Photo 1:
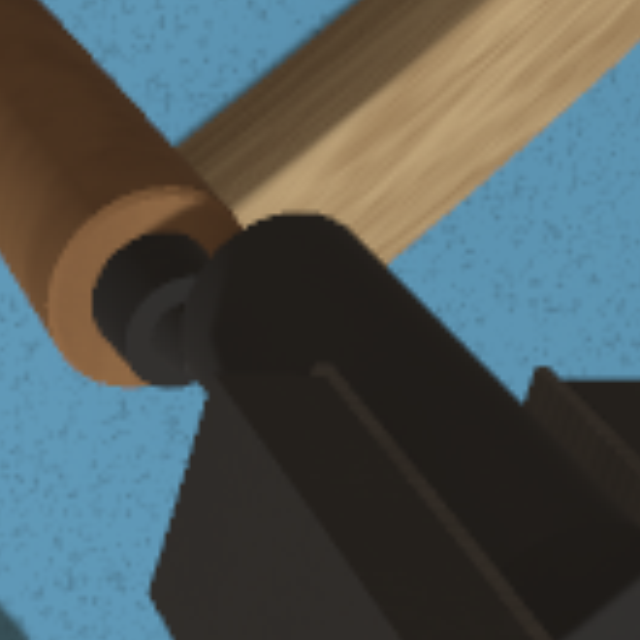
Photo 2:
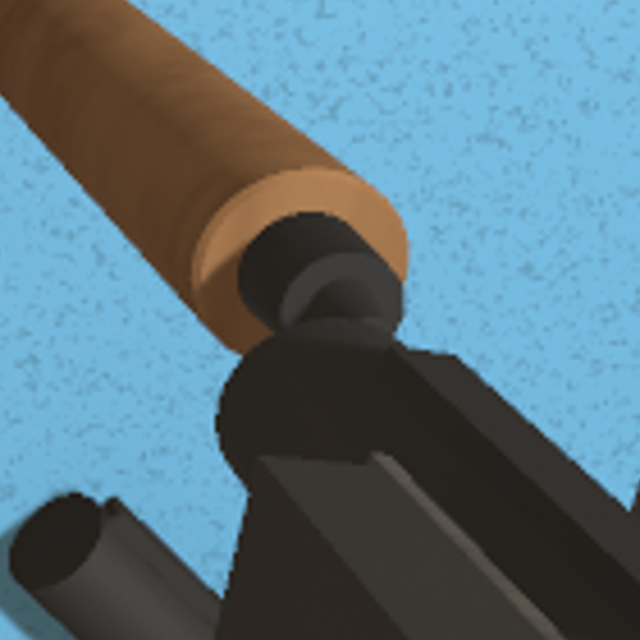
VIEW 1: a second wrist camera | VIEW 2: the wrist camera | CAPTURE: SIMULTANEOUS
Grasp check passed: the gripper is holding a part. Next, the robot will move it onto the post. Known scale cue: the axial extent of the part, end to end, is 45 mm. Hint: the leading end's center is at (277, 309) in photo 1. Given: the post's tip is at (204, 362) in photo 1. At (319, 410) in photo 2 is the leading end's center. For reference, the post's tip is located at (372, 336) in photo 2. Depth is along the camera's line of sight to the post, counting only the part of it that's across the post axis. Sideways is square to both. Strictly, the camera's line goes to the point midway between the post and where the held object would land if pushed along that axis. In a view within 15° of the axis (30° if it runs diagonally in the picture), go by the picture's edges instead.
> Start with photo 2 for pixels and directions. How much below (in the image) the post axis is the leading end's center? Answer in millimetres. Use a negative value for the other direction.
6.9
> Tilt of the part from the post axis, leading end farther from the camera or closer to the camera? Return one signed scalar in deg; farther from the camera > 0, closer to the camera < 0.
-1
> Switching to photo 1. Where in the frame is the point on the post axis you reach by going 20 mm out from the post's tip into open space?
(301, 497)
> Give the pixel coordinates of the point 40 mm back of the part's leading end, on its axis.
(518, 597)
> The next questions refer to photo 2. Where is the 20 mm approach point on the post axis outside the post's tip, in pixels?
(515, 468)
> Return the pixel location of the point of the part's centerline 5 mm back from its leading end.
(349, 443)
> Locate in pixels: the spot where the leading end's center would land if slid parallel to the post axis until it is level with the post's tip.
(306, 397)
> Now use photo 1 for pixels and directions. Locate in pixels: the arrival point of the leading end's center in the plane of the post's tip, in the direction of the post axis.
(266, 296)
